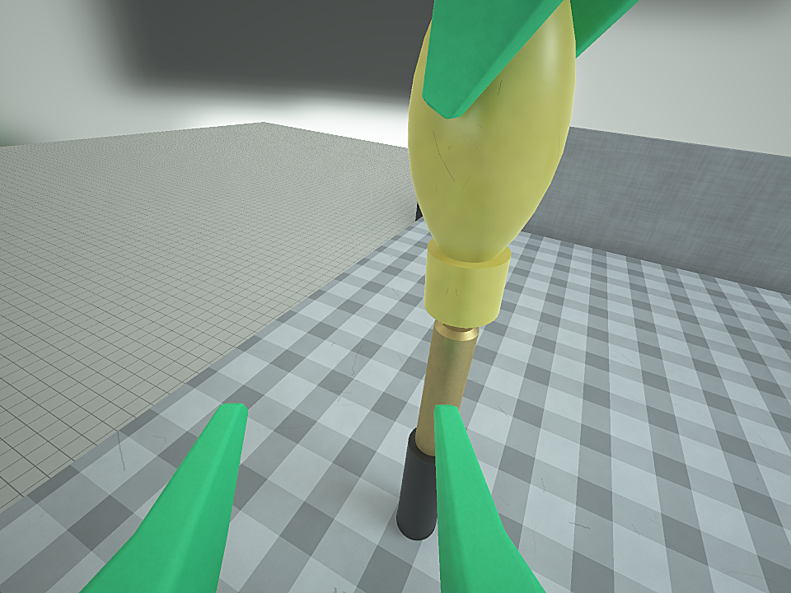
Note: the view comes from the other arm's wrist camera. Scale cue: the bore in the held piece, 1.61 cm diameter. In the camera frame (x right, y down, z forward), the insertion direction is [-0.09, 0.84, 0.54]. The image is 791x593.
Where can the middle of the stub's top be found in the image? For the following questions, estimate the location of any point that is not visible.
(457, 321)

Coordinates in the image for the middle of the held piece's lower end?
(461, 305)

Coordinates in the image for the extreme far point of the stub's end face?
(459, 312)

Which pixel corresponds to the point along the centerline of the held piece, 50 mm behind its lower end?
(482, 145)

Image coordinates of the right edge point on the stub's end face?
(474, 325)

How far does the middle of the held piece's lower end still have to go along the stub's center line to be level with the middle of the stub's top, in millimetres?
6.9 mm

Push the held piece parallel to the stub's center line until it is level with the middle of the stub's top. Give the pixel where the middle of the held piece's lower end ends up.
(457, 321)

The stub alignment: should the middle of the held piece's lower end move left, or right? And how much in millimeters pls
0.0 mm

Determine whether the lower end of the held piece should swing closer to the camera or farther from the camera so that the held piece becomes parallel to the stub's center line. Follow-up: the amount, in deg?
closer, 2.2 degrees

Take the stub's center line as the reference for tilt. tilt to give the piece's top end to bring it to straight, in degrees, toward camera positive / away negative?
-2.2°

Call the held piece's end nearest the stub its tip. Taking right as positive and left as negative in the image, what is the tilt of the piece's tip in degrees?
3.4°

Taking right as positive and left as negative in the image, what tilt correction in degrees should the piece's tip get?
-3.4°
